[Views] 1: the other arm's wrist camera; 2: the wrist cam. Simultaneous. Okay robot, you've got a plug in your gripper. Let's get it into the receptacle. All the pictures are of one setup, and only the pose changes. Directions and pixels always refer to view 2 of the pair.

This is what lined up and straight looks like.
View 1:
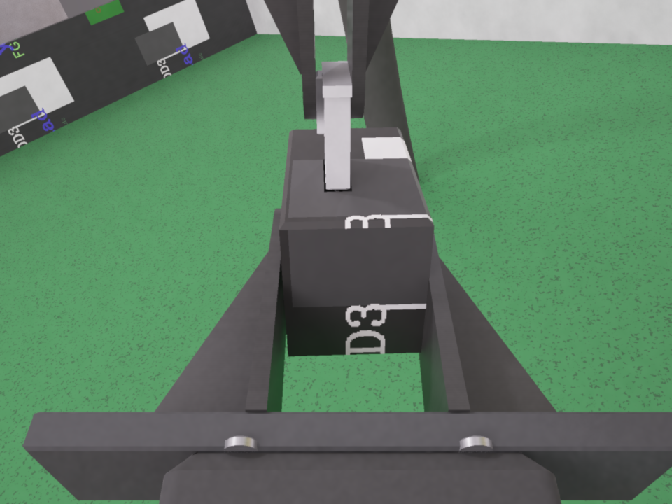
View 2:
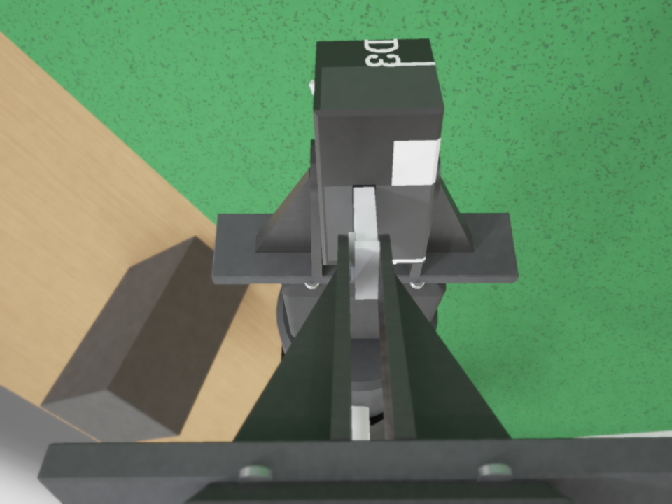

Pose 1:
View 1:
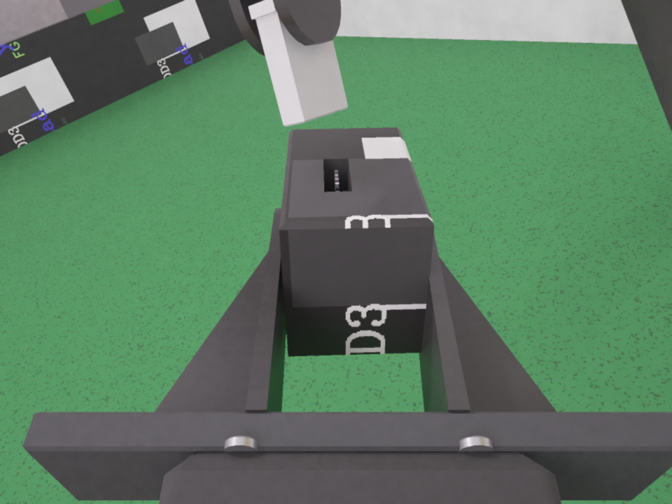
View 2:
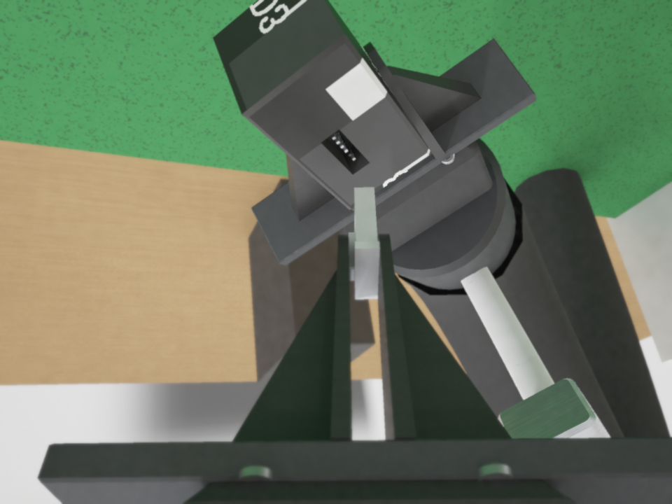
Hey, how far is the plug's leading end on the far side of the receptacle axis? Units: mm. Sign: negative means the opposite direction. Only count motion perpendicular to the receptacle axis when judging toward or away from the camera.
5.7
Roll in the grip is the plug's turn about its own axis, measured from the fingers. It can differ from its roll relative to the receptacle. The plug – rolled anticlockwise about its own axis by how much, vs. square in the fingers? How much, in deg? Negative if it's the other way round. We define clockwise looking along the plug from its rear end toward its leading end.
0
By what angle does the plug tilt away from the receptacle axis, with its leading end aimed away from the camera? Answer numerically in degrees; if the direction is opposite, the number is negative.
13
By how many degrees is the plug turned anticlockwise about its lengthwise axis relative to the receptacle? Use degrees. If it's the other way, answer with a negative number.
-31
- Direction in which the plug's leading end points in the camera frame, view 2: [0.00, -0.73, 0.68]

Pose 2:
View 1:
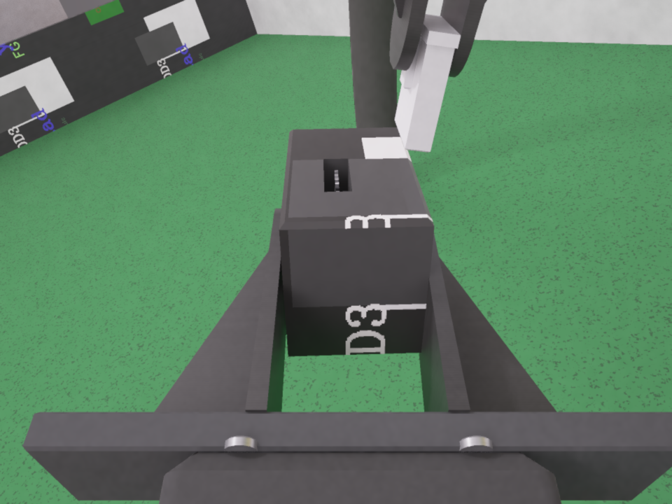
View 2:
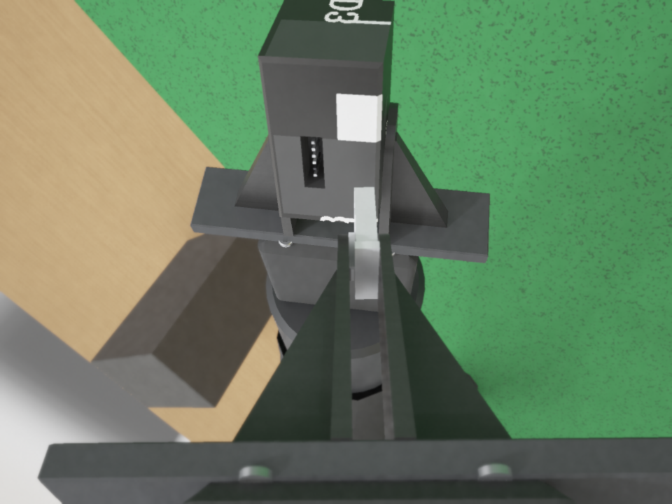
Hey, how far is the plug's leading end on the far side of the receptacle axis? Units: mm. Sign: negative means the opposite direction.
2.5
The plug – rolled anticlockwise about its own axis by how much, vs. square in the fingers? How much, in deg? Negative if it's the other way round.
0
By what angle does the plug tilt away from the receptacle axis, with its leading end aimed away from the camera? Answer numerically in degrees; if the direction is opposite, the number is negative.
2
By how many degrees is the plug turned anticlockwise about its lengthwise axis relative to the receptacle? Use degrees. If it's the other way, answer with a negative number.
0
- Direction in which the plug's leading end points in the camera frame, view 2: [0.00, -0.73, 0.68]

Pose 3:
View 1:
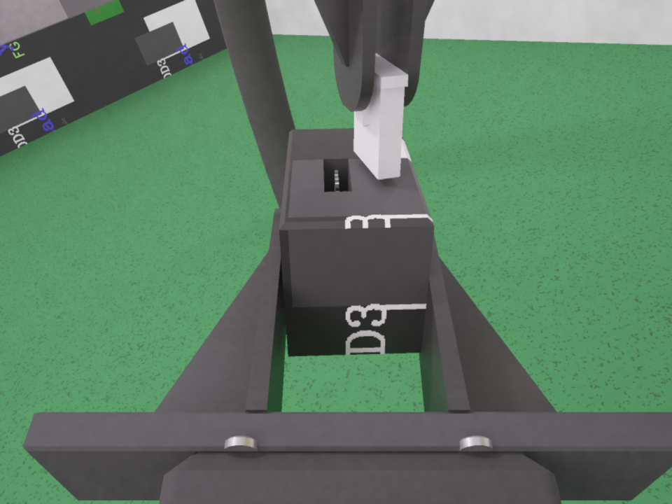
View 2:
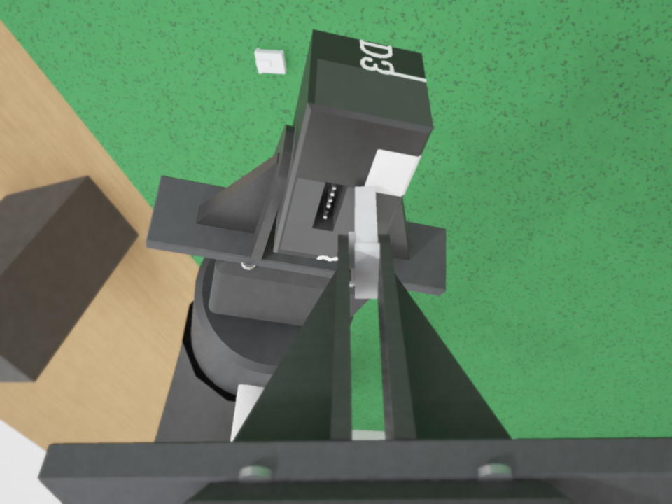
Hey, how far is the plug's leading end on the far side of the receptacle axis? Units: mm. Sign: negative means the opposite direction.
-0.4
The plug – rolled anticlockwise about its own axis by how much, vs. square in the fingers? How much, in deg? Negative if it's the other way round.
0
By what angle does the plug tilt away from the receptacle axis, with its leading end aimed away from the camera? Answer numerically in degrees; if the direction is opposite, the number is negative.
0
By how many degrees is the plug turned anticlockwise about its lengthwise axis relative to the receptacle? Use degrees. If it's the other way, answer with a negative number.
15
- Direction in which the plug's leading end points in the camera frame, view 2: [0.01, -0.76, 0.65]
